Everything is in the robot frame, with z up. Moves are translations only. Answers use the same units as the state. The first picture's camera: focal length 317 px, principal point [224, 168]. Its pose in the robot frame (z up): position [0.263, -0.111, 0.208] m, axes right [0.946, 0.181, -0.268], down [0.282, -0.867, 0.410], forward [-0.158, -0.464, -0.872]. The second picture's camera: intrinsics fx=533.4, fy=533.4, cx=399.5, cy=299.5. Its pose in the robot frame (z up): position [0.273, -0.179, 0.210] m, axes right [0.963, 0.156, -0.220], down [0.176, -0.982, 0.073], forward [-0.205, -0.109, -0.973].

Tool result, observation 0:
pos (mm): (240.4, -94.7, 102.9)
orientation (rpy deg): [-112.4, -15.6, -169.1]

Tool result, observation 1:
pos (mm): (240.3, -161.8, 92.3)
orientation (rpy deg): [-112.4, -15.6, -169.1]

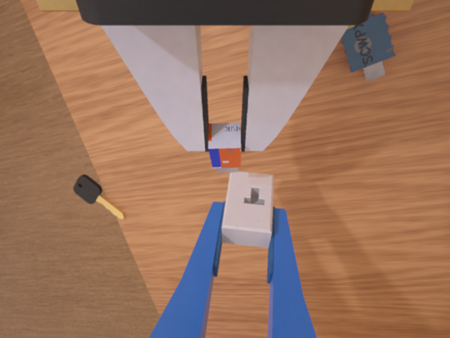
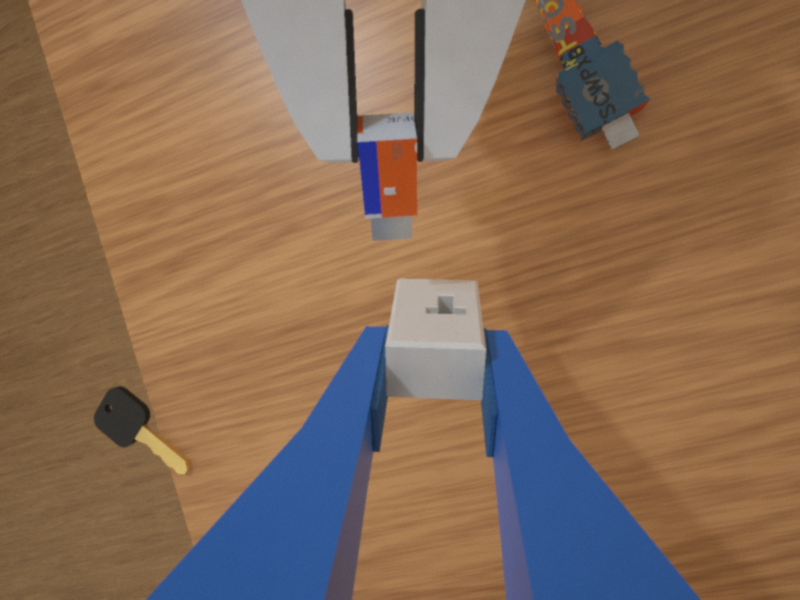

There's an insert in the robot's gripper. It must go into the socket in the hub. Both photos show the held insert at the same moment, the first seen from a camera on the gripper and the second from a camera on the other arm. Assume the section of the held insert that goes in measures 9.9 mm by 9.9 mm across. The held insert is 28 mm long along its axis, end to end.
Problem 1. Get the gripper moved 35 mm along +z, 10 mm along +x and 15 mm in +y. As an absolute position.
(250.3, -146.8, 127.3)
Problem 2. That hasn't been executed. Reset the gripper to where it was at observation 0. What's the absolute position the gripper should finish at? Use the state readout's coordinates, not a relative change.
(240.4, -94.7, 102.9)
